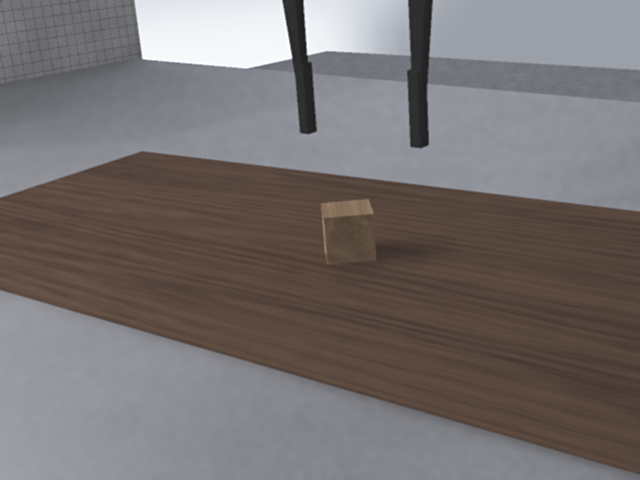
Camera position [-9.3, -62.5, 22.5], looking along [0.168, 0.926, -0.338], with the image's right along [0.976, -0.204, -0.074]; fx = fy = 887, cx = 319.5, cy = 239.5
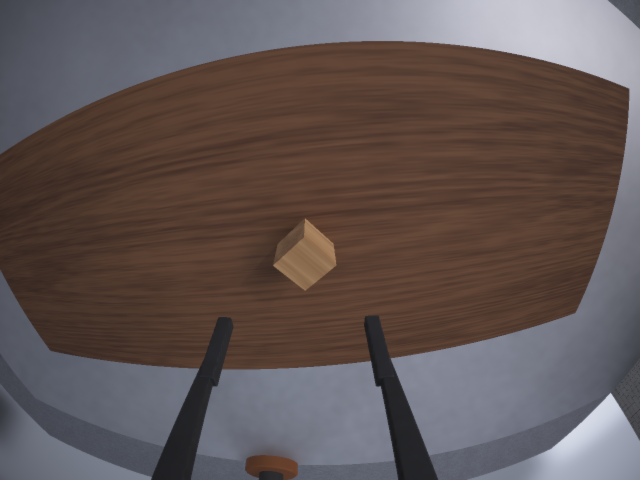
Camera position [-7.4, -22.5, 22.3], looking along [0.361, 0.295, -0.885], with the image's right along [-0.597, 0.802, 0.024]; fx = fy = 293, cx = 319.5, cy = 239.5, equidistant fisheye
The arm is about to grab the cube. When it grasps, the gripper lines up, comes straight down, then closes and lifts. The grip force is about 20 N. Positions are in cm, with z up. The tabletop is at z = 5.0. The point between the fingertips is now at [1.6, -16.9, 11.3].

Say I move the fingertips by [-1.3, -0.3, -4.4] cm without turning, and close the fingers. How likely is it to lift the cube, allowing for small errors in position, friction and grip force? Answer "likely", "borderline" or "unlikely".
likely

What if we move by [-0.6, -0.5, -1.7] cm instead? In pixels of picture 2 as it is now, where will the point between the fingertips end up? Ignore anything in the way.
[296, 289]

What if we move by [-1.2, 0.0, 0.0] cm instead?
[310, 309]

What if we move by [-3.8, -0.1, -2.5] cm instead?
[339, 245]
